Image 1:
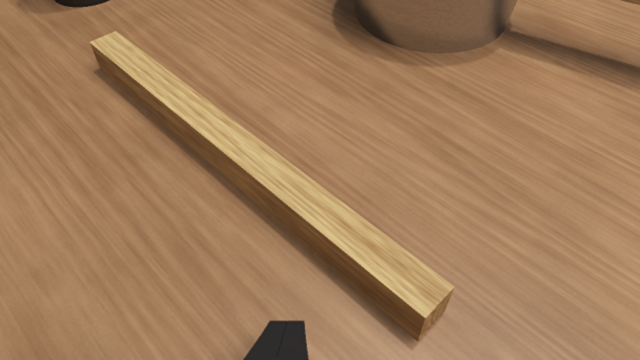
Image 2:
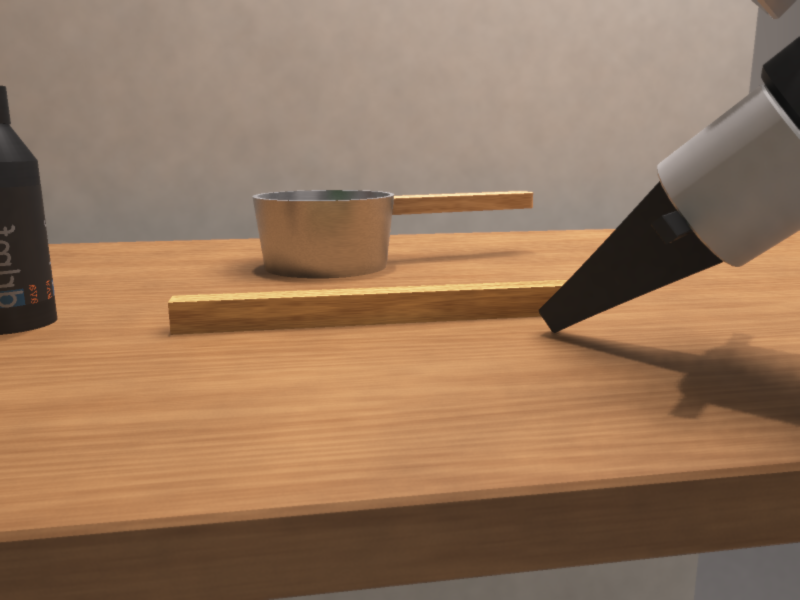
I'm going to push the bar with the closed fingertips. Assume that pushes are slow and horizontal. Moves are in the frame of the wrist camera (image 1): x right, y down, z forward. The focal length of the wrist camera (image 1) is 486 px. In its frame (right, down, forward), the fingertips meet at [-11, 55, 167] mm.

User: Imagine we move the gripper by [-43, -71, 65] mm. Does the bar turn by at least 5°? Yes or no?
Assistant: No

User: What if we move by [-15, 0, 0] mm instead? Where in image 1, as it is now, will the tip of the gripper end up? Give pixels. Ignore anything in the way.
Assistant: [243, 339]
